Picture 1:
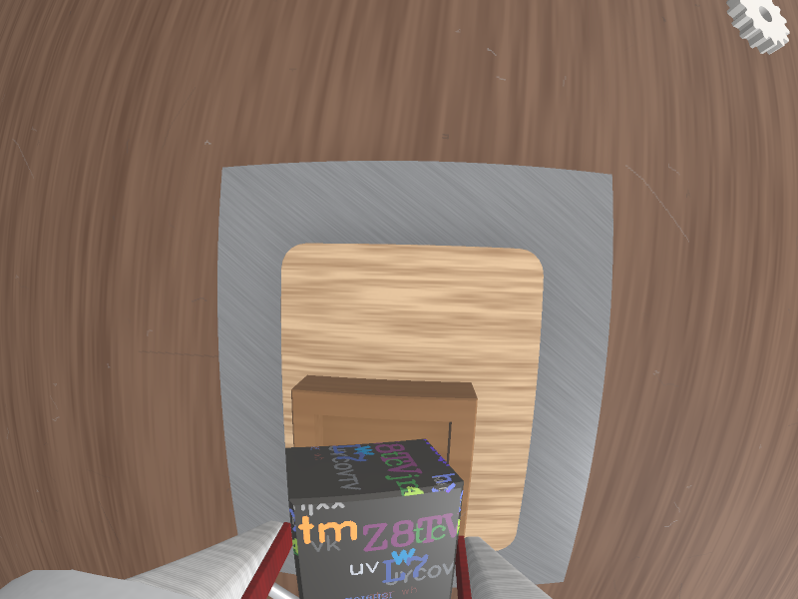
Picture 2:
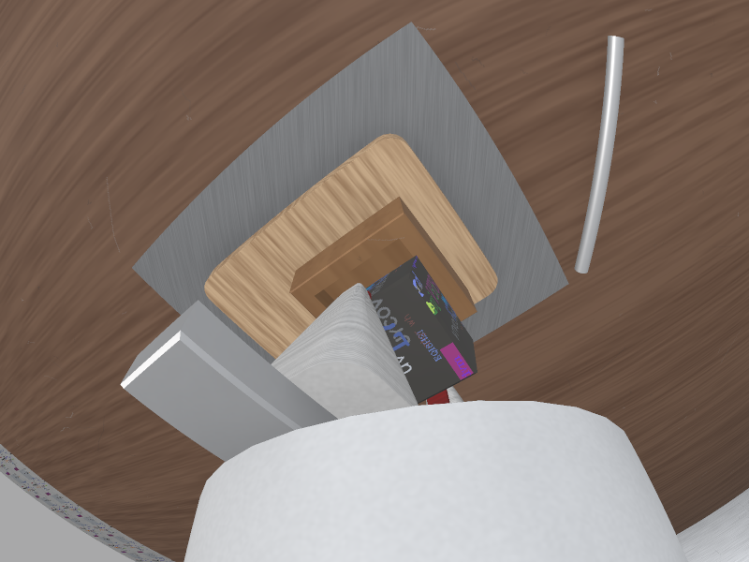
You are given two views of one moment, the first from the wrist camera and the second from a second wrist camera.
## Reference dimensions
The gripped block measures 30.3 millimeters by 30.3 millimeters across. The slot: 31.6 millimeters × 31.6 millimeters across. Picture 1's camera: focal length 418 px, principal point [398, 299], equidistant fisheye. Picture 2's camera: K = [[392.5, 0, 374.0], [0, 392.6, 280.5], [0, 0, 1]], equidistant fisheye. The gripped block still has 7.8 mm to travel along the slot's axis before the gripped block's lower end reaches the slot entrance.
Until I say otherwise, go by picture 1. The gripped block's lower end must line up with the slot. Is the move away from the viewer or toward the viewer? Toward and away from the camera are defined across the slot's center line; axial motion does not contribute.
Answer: toward

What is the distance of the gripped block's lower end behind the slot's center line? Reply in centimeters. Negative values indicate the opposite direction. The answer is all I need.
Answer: 0.32

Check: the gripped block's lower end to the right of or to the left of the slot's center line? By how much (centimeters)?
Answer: 0.39 cm left

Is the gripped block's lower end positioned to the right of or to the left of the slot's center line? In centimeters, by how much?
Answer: 0.39 cm left

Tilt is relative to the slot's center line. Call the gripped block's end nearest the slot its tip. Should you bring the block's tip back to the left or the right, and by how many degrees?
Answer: The right, 19°

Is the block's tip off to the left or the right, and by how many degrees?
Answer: The left, 19°

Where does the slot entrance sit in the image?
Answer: [381, 479]

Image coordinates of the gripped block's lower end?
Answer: [357, 502]

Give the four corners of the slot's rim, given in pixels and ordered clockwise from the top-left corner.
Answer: [314, 414], [451, 421], [443, 534], [319, 525]

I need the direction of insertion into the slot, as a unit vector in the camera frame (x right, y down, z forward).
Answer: [0.06, -0.07, 1.00]

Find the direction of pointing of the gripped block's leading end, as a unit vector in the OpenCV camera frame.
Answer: [-0.27, -0.08, 0.96]

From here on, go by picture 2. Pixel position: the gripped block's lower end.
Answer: [402, 324]

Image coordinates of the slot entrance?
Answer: [386, 303]

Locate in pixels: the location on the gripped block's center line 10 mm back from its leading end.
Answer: [398, 337]

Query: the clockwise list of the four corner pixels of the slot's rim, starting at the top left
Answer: [314, 295], [398, 238], [455, 310], [375, 356]

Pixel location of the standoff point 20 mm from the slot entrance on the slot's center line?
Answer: [390, 345]

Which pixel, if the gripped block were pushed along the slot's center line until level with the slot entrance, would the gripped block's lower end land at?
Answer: [400, 309]

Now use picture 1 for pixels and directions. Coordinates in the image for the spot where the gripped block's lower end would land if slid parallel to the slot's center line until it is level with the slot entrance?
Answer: [362, 486]
